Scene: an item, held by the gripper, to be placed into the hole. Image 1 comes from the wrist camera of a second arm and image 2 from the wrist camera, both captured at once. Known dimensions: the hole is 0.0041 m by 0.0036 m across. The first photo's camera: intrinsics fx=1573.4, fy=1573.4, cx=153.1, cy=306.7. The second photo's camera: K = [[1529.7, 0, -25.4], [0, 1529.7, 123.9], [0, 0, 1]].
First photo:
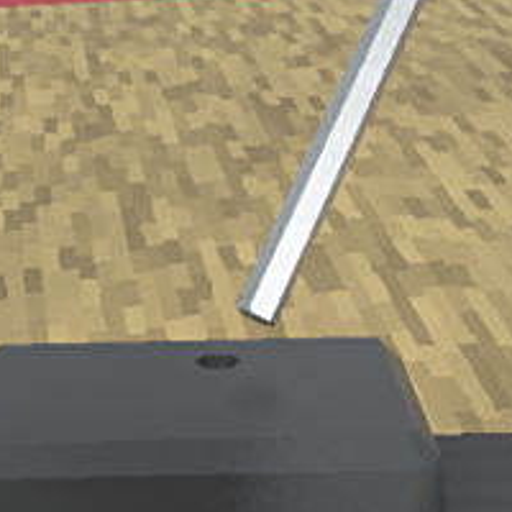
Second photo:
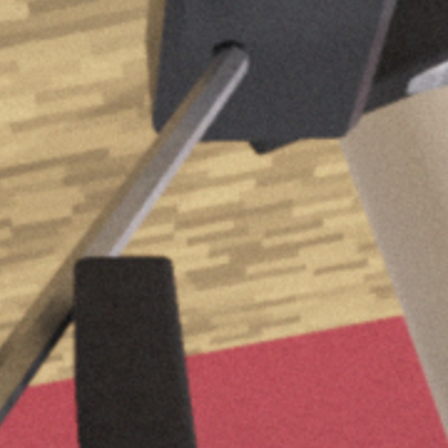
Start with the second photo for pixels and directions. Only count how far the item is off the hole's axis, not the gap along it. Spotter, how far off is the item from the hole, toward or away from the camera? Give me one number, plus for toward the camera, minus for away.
+3.1 mm

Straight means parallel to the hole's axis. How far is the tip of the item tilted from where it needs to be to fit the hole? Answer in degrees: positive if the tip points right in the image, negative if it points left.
+19°

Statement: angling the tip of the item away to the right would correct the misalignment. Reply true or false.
false

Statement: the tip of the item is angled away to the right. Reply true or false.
true

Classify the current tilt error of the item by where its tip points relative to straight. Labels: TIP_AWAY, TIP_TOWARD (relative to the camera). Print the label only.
TIP_AWAY
